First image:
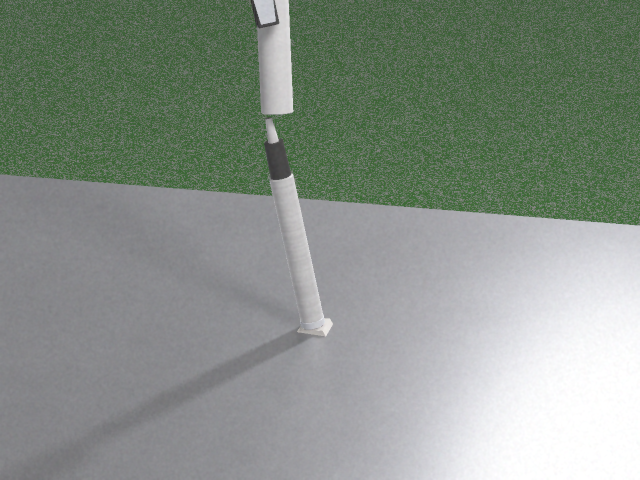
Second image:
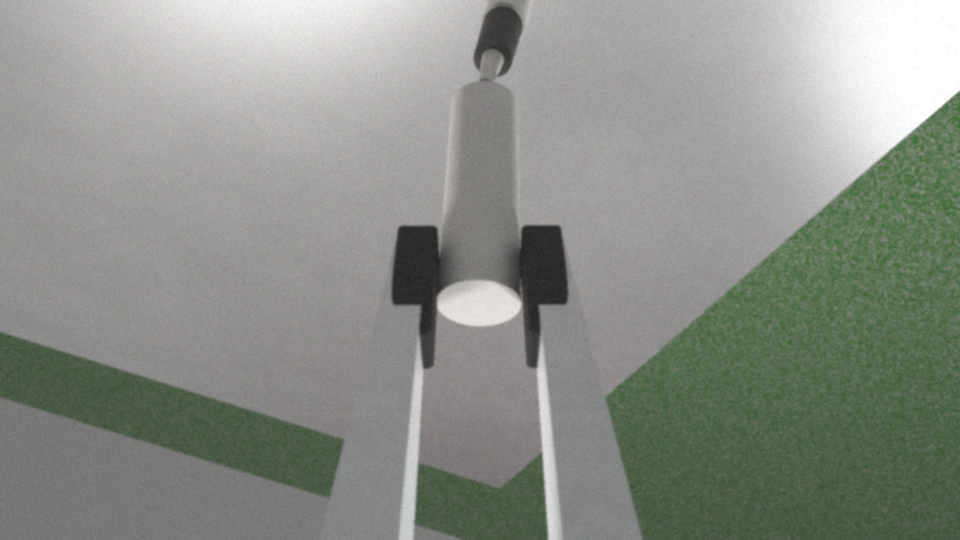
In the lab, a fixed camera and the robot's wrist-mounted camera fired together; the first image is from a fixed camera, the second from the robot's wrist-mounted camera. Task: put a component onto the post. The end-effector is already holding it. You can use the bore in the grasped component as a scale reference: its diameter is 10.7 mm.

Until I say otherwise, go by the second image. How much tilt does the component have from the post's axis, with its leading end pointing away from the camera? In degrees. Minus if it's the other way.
-8
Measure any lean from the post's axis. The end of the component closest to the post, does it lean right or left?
It leans left.
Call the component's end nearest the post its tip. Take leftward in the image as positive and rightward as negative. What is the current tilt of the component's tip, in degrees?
10°
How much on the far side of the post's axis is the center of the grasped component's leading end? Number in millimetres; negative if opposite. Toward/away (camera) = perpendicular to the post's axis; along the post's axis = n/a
+4.3
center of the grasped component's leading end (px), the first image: x=277, y=112
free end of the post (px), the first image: x=268, y=118
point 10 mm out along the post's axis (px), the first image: x=263, y=97
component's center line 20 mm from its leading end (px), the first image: x=275, y=68
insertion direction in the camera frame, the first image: [0.19, 0.92, 0.35]
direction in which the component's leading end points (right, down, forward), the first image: [0.04, 0.97, 0.22]
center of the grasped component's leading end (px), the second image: x=484, y=107
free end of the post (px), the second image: x=485, y=84
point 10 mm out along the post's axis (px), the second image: x=477, y=109
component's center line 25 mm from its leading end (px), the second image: x=482, y=194
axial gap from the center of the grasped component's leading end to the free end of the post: 1.6 mm
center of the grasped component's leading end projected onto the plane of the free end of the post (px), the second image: x=485, y=103
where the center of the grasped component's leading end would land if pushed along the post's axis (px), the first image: x=277, y=115
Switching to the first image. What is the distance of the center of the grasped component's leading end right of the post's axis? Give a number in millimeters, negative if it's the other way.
+4.4
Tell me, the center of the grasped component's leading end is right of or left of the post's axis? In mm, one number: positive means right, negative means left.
+4.4
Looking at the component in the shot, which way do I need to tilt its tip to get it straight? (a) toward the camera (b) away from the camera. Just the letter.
b
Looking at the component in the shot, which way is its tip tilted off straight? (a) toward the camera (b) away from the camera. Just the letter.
a
